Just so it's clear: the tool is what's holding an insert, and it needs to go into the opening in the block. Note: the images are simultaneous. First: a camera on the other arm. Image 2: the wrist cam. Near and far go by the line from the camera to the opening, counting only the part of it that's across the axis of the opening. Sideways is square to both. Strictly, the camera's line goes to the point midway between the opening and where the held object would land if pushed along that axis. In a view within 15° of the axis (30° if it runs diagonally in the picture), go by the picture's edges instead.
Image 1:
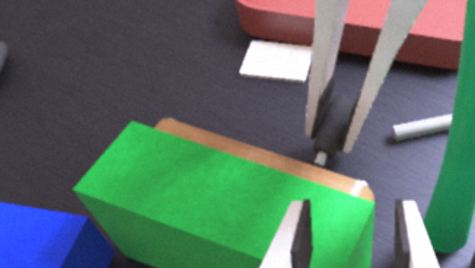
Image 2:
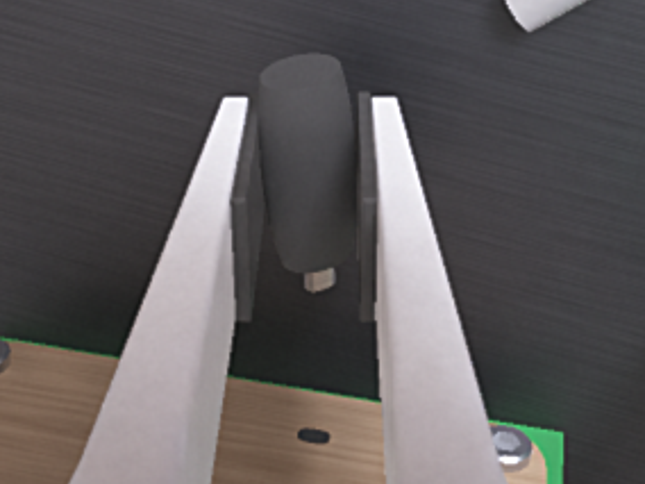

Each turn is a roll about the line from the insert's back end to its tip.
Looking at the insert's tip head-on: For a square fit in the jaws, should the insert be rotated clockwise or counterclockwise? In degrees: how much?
Counterclockwise, 23 deg
